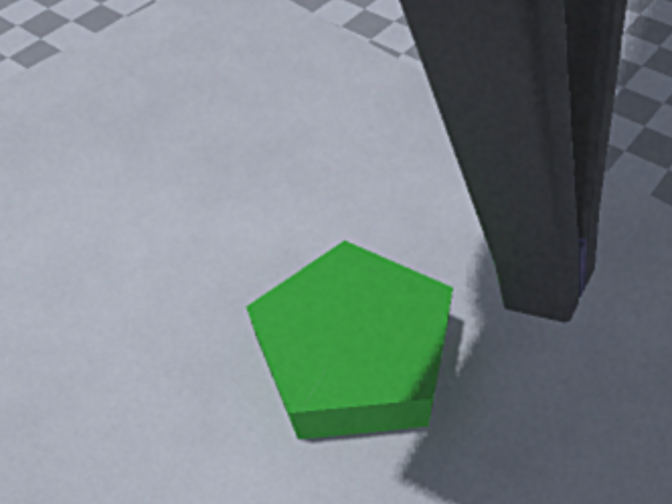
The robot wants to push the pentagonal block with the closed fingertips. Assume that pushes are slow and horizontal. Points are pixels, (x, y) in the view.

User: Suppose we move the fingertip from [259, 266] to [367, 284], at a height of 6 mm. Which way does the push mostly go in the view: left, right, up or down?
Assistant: right

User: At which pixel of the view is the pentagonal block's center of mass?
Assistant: [354, 341]

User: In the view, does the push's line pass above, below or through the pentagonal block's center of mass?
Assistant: Above it

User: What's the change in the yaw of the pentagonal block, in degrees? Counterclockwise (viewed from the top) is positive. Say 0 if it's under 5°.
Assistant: -29
